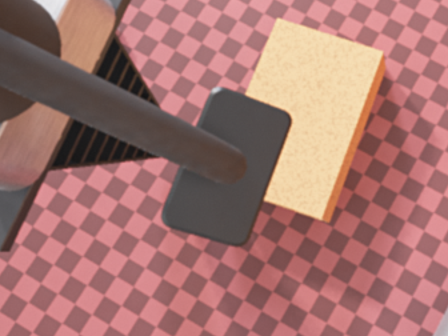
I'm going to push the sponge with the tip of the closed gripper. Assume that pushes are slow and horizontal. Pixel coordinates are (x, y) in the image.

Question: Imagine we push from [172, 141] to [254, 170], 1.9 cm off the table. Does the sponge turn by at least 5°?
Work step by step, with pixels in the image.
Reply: In the image, it goes mostly right.
The center of mass is at [303, 120].
The push's line passes below the center of mass.
Pushing right, below the center of mass, turns it counterclockwise.
Answer: Yes.
